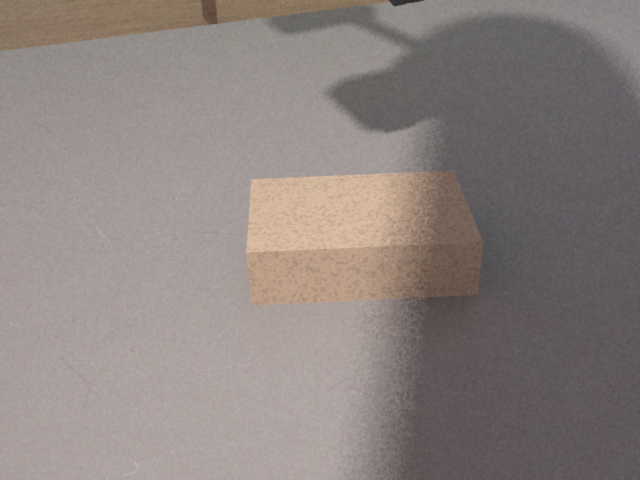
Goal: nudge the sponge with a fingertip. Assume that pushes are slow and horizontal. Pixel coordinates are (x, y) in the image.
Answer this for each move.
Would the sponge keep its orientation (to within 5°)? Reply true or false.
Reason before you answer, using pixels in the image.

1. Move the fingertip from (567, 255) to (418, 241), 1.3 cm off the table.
Center of mass: (358, 234)
The line of the push goes through the center of mass.
That leaves almost no lever to turn it.
Answer: true
